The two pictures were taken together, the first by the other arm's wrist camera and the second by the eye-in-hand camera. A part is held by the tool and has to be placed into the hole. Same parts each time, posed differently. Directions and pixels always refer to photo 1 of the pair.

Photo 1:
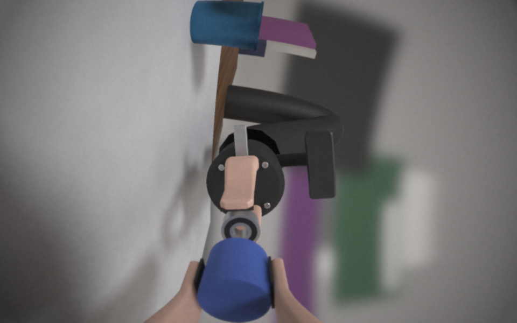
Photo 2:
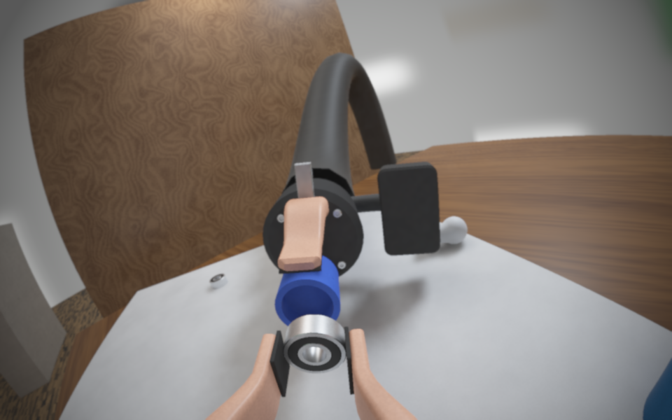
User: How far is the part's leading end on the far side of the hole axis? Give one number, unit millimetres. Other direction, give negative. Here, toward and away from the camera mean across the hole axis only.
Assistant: -4
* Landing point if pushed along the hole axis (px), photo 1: (237, 254)
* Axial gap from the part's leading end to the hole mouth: 18 mm

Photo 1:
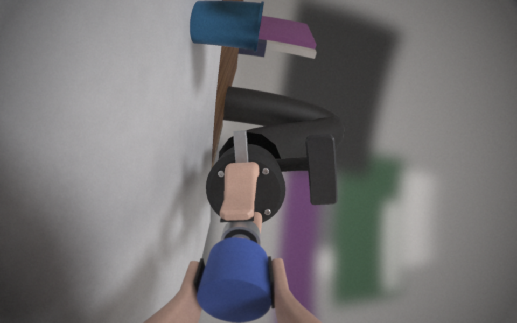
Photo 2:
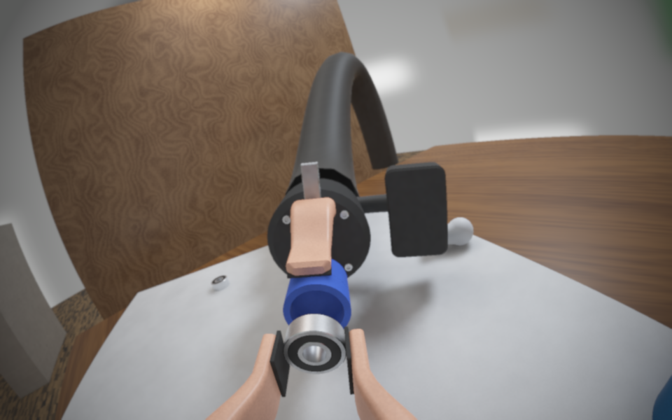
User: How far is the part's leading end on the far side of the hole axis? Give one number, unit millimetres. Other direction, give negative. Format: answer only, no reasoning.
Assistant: 0
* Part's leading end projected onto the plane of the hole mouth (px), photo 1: (238, 261)
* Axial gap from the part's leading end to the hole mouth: 14 mm

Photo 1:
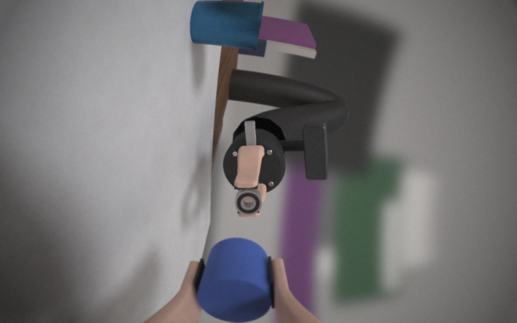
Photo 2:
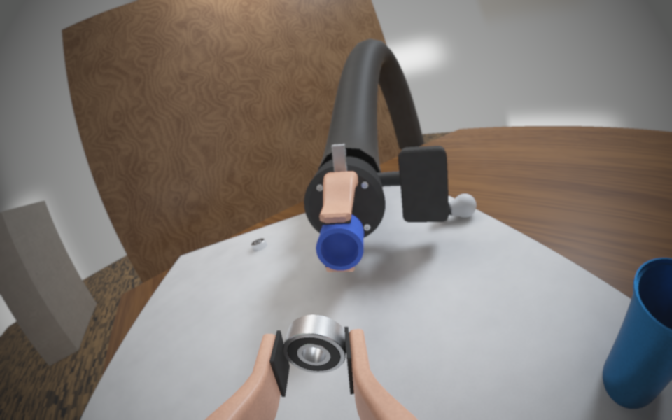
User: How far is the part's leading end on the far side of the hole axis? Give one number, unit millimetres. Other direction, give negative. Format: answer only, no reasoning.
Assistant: +2
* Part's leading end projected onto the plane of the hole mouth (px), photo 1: (243, 264)
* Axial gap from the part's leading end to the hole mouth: 66 mm

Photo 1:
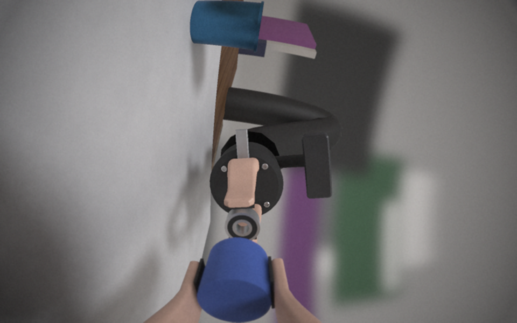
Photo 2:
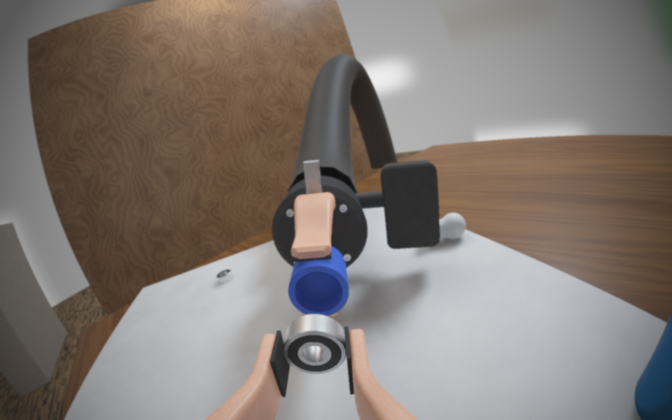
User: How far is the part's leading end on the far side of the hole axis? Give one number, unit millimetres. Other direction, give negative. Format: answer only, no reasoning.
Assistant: 0
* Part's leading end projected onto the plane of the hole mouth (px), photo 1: (238, 261)
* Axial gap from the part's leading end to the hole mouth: 29 mm

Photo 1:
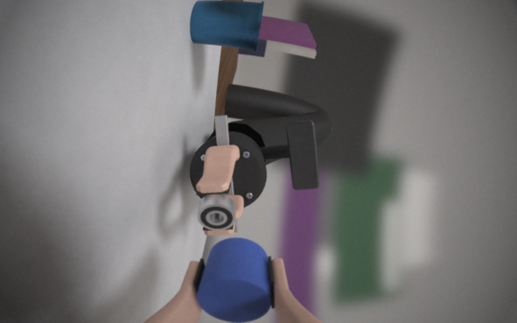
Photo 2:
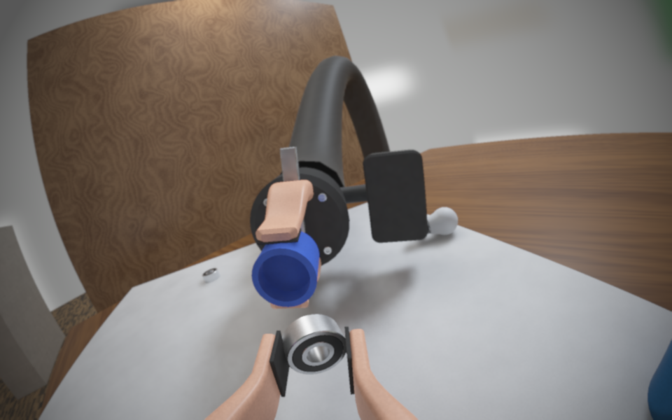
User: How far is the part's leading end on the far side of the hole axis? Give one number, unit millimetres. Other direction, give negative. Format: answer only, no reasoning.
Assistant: -6
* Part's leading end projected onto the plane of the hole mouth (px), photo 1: (207, 242)
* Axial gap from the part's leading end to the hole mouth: 22 mm

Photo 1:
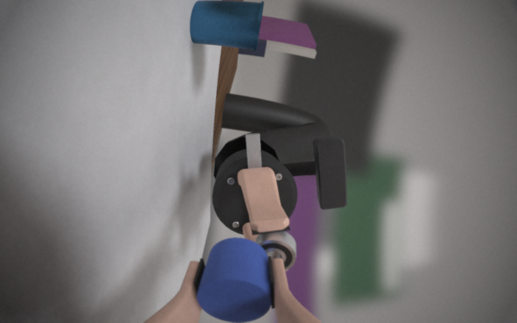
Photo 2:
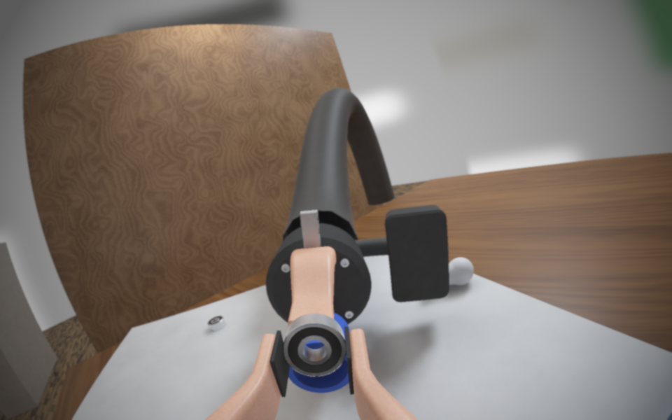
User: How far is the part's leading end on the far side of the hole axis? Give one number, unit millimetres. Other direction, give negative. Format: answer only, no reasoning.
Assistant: -1
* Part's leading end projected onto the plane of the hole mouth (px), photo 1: (273, 260)
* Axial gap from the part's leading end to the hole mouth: 2 mm
